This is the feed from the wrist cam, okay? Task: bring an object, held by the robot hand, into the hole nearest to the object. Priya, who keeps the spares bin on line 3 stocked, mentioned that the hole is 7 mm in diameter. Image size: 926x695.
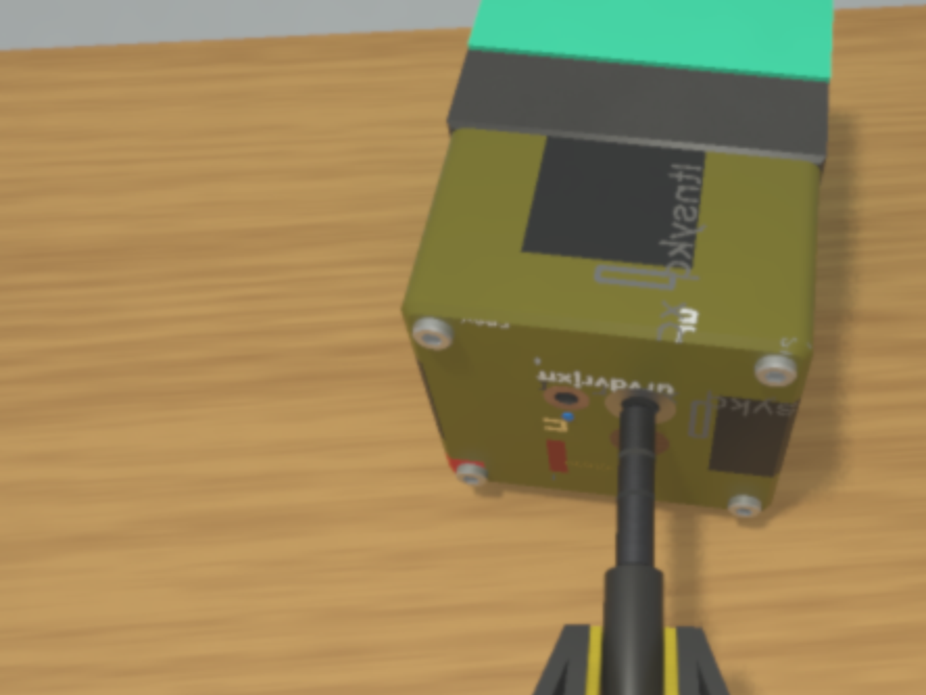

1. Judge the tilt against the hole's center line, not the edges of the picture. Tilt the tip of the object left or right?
Right

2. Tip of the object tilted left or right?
Left

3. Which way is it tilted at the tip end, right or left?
left
